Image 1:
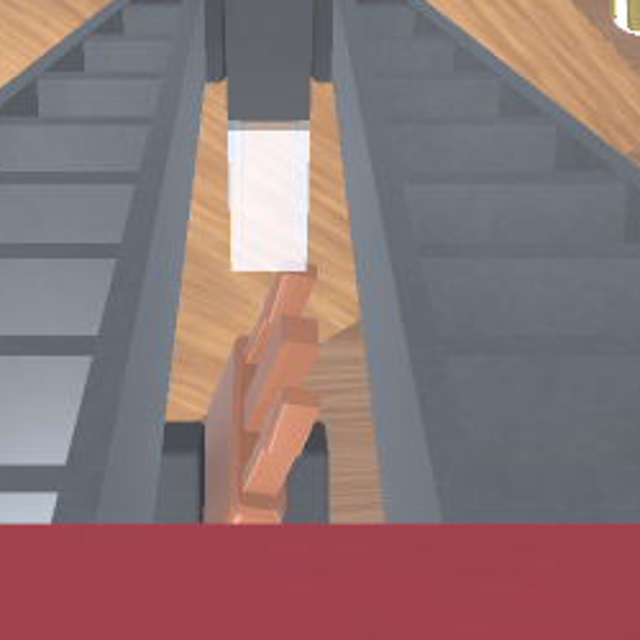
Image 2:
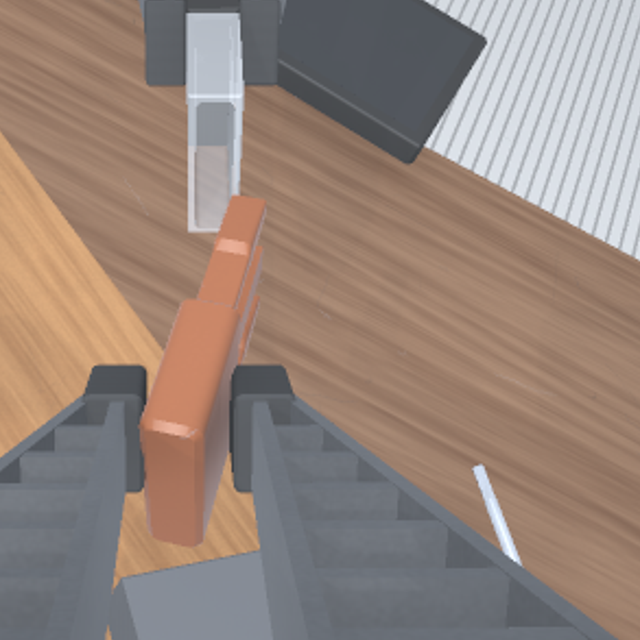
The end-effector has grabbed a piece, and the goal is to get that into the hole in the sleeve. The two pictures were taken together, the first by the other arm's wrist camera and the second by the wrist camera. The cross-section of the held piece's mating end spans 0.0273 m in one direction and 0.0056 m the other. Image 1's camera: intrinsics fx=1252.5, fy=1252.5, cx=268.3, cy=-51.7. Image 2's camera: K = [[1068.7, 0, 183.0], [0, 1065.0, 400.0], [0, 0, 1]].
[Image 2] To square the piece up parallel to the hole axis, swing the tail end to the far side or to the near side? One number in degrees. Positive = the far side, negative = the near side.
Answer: -1.7
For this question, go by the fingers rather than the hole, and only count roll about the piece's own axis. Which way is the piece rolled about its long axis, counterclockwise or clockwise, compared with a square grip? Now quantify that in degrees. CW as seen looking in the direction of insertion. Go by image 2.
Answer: 0.3° counterclockwise
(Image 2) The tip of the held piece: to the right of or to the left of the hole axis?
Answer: Right
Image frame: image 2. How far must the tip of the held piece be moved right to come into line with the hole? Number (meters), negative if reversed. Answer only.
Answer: -0.0049
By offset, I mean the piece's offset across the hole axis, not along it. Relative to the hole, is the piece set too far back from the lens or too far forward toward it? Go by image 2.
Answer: Too far forward toward the lens, 3.9 mm.
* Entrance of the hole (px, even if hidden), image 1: (268, 183)
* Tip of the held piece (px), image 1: (300, 329)
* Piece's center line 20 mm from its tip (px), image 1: (266, 405)
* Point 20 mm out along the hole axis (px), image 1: (268, 281)
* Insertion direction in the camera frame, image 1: [0.00, -0.82, -0.58]
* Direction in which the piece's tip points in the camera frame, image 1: [0.25, -0.77, -0.59]
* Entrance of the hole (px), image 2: (213, 169)
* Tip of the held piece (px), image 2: (246, 253)
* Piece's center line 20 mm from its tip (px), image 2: (216, 347)
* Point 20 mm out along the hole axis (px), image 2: (215, 247)
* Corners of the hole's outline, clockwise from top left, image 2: (195, 102), (235, 102), (230, 228), (194, 228)
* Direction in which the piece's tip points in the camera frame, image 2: [0.25, -0.79, 0.56]
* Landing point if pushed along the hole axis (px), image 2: (241, 150)
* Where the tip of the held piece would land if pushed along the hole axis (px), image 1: (303, 206)
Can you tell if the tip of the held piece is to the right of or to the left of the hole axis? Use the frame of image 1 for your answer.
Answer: Right
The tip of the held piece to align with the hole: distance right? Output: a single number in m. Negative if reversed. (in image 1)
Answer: -0.0048
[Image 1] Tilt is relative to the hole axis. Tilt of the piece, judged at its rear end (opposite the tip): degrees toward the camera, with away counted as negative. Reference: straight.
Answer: -2.2°
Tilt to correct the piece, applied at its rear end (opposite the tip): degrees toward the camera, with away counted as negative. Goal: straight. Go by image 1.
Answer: 2.2°
